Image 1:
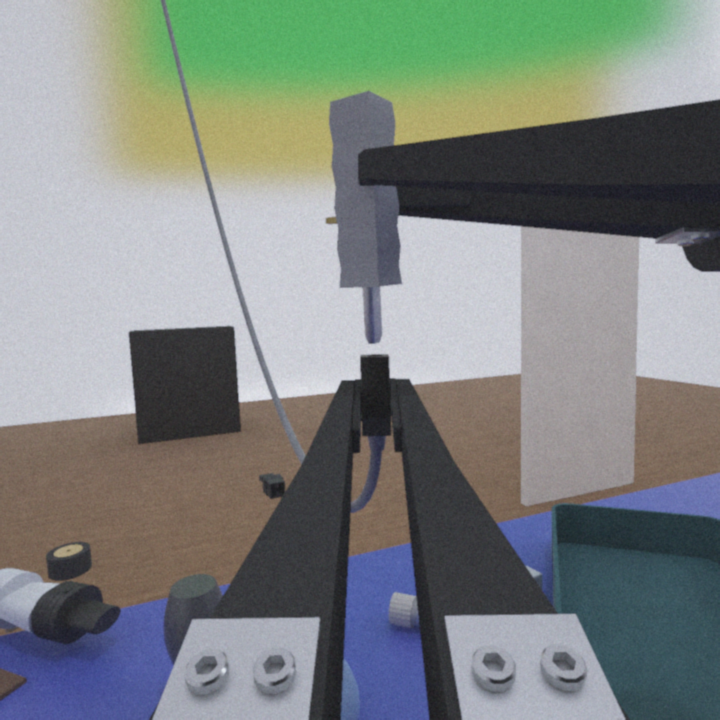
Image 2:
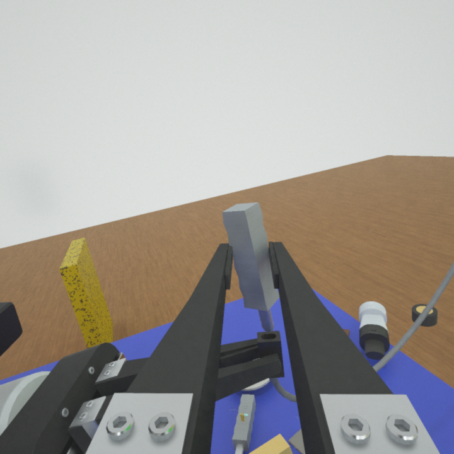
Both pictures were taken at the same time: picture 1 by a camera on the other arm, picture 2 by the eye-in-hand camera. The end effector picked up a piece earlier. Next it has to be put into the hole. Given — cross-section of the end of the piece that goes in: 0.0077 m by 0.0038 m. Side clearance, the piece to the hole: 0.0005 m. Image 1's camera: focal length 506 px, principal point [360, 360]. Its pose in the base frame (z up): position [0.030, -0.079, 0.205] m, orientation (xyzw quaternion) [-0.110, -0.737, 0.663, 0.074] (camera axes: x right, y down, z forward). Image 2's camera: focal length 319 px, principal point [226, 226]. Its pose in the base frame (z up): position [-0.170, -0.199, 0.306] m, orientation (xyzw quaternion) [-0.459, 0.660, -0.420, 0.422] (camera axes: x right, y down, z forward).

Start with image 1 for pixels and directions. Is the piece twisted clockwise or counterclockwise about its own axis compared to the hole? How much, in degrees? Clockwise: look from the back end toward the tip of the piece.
clockwise, 32°
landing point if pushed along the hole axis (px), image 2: [269, 336]
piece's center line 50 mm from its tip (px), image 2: [250, 250]
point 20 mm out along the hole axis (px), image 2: [265, 306]
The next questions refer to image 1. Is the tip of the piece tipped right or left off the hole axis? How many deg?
right, 1°
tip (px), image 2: [268, 330]
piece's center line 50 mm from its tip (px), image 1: [365, 185]
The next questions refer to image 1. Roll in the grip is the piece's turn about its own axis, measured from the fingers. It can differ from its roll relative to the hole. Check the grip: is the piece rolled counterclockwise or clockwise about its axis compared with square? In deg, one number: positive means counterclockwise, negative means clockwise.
-32
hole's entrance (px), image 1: [374, 355]
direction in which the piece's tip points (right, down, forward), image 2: [0.23, 0.94, 0.27]
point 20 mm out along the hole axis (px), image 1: [372, 294]
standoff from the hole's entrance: 4.1 mm
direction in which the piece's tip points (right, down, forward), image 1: [0.06, 0.98, 0.17]
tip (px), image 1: [374, 343]
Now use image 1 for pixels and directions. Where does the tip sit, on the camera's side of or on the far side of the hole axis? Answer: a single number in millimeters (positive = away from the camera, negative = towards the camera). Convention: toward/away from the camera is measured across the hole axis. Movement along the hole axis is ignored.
0.4
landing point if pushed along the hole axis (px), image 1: [374, 355]
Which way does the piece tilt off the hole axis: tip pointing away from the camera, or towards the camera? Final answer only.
away
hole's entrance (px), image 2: [268, 336]
